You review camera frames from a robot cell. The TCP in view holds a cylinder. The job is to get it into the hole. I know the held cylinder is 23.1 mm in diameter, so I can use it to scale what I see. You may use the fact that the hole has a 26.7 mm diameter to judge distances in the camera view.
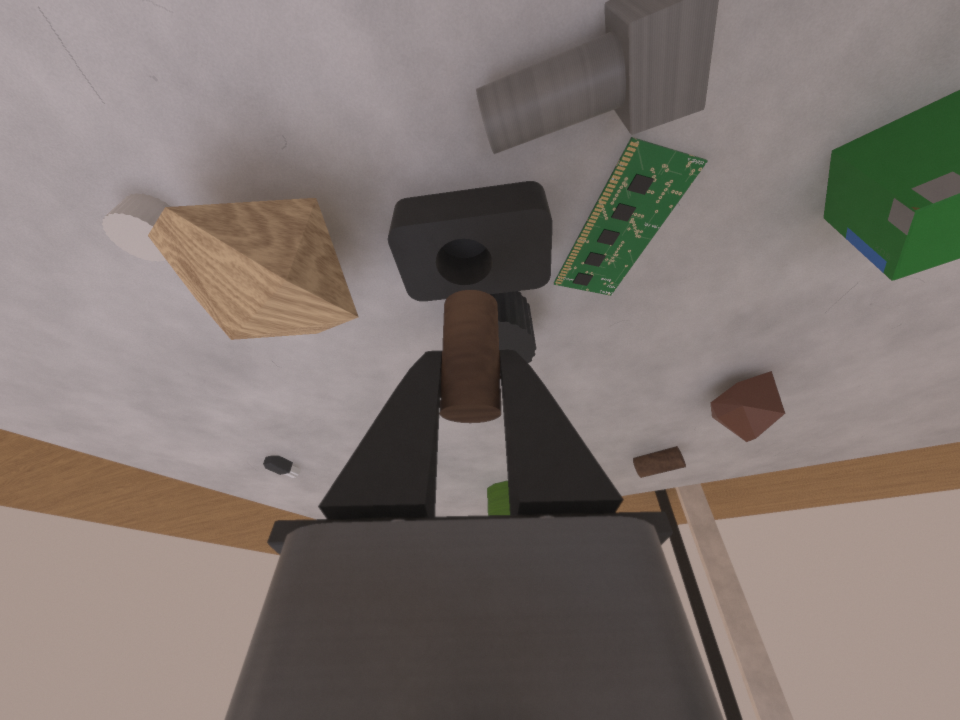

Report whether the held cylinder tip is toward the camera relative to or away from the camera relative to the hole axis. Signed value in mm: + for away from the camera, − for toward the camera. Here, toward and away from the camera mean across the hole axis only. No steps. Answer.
2.6

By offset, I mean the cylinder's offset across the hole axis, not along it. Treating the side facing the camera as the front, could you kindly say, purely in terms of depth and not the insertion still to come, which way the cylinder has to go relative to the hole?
Toward the front

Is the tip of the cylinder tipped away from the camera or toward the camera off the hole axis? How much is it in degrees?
toward, 11°

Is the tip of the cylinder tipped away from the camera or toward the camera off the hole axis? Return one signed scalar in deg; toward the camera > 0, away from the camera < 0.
11

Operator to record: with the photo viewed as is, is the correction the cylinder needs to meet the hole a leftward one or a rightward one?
Leftward

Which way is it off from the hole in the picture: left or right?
Right
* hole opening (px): (464, 263)
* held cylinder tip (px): (470, 306)
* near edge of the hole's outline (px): (463, 238)
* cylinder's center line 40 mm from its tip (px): (470, 392)
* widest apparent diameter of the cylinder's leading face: 53 px
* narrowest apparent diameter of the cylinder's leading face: 31 px
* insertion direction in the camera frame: [-0.03, -0.79, 0.61]
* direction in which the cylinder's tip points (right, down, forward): [-0.01, -0.89, 0.45]
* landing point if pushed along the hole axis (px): (470, 267)
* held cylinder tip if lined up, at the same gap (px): (464, 301)
